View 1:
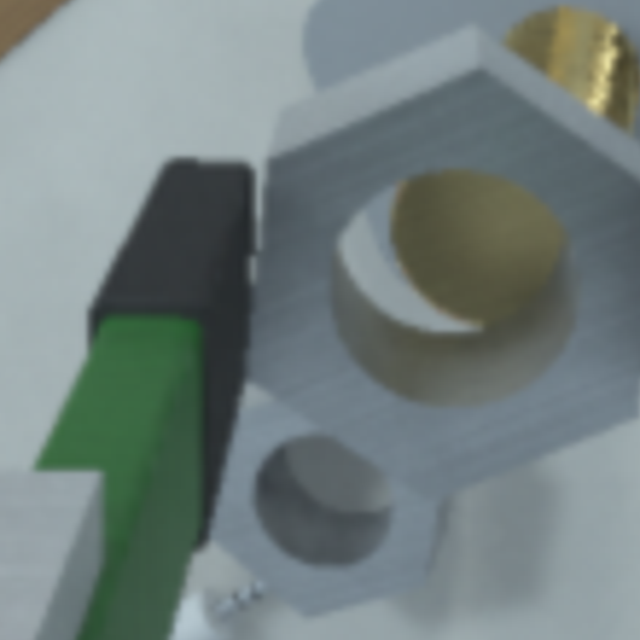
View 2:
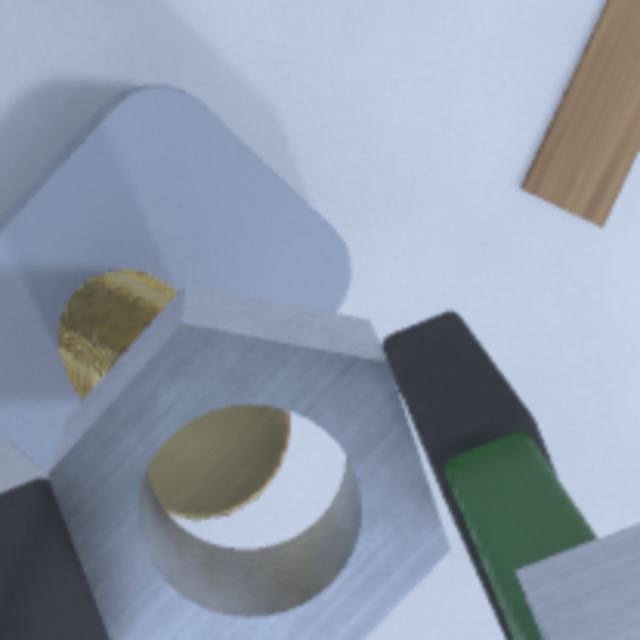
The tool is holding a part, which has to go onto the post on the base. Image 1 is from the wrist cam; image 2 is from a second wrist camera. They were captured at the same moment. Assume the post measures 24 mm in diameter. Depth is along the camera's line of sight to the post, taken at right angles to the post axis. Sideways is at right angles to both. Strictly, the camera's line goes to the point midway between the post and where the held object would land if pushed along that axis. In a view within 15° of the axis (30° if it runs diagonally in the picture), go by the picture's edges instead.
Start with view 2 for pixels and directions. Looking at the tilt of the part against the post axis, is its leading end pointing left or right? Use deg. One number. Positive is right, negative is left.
10
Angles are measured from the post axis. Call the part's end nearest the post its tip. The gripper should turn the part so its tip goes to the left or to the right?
So the tip goes to the left.
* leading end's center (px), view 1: (450, 225)
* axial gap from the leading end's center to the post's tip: 7 mm
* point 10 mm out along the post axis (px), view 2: (217, 448)
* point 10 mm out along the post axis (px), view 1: (474, 261)
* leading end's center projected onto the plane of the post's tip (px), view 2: (233, 440)
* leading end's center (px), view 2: (245, 454)
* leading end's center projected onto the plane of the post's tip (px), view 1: (462, 205)
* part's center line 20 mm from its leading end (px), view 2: (250, 511)
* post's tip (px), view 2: (202, 430)
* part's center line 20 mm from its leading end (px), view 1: (455, 289)
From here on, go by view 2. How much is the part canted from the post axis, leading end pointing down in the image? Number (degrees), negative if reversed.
-5
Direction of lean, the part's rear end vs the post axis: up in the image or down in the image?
down
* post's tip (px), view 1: (488, 232)
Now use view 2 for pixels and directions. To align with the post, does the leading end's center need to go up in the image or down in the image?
up
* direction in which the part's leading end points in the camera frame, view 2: [0.00, -0.21, 0.98]
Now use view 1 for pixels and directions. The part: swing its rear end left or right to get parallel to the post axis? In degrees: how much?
left, 10°
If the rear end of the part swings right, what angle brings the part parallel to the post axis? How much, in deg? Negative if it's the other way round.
-10
